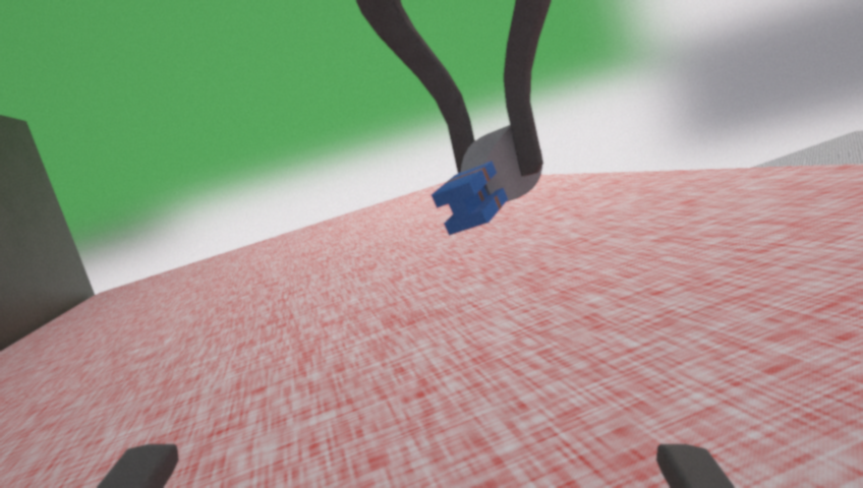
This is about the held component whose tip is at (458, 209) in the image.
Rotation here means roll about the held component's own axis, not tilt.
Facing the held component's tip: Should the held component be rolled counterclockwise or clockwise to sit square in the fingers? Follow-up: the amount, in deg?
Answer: 5° clockwise

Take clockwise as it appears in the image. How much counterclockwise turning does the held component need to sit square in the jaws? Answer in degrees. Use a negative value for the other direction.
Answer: -5

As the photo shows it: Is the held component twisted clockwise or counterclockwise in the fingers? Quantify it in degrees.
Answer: 5° counterclockwise
